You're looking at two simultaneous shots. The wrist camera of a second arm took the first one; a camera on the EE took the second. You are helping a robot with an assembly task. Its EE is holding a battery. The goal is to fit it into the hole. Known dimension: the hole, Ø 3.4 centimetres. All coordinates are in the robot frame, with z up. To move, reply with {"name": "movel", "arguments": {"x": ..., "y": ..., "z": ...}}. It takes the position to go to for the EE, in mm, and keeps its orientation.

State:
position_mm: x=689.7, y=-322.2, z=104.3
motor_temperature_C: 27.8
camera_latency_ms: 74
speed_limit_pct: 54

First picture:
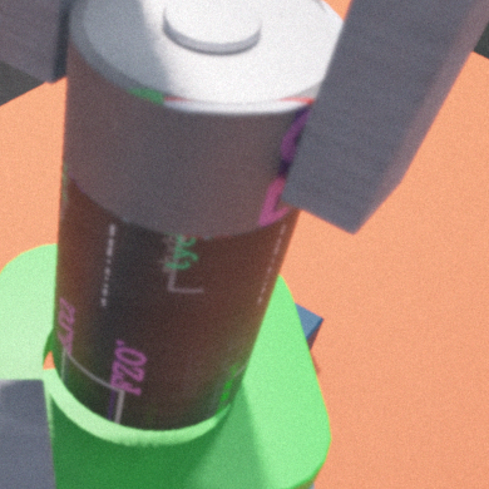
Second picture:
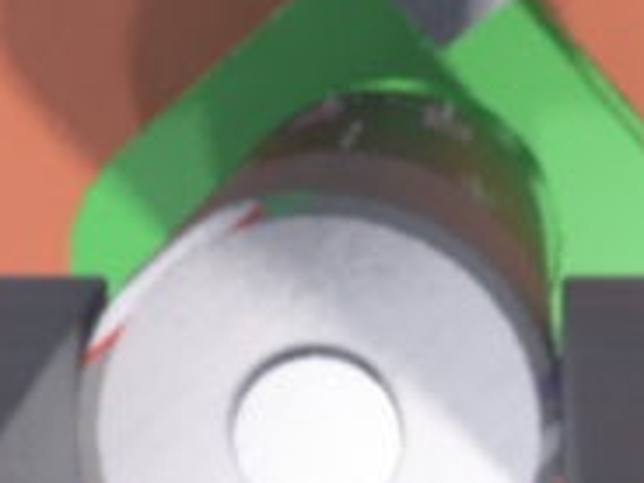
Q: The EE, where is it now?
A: x=689.7, y=-322.2, z=104.3
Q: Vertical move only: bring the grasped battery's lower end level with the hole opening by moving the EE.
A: {"name": "movel", "arguments": {"x": 689.7, "y": -322.2, "z": 99.7}}
